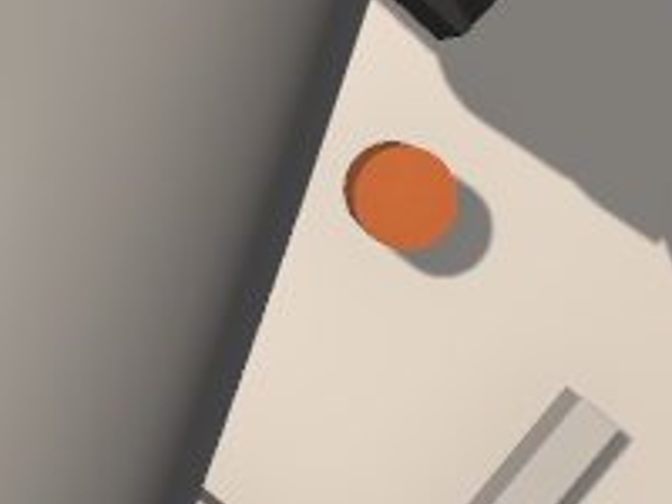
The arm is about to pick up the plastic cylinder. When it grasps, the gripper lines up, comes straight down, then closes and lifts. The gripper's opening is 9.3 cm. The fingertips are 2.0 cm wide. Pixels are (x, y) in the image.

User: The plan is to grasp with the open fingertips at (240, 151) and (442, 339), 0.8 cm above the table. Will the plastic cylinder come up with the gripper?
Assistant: No.
